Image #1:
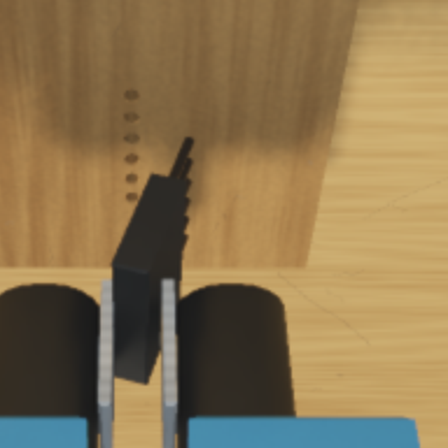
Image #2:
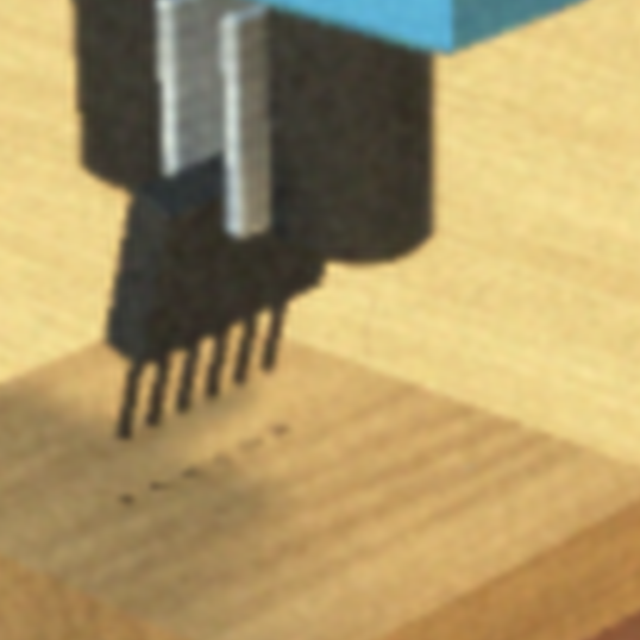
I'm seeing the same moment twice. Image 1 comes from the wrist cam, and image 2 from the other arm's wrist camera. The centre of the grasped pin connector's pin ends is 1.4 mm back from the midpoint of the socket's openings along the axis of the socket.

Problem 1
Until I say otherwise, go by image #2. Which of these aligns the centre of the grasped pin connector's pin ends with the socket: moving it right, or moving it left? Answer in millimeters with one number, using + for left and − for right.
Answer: -0.7

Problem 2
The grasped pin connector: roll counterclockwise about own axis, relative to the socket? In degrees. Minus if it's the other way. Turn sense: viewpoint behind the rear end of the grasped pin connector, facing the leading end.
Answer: 0

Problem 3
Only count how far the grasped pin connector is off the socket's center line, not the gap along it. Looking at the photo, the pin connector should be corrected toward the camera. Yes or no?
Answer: Yes

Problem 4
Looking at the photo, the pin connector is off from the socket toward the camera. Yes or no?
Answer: No

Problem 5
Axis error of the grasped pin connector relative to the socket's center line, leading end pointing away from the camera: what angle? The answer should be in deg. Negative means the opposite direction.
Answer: 13

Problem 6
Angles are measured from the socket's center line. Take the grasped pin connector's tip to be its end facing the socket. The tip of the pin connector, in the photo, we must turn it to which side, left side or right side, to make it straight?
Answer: right

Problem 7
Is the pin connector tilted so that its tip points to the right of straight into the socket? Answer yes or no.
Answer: no
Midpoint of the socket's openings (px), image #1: (131, 149)
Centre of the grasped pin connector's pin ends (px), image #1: (186, 190)
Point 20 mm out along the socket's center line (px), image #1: (131, 265)
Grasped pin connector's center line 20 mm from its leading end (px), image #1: (142, 299)
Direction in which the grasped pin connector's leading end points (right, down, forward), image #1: [0.30, -0.77, 0.56]
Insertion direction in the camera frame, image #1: [0.00, -0.81, 0.58]
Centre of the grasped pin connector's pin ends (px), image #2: (195, 401)
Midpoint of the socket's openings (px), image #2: (206, 463)
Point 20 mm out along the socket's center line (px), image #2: (197, 240)
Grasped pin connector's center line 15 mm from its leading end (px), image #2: (225, 260)
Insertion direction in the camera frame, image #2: [0.04, 0.85, 0.53]
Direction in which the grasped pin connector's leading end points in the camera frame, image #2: [-0.17, 0.69, 0.70]
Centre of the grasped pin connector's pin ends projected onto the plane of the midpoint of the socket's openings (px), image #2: (196, 416)
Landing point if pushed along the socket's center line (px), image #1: (186, 183)

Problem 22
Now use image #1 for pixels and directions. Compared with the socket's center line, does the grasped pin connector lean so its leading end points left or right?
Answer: Right
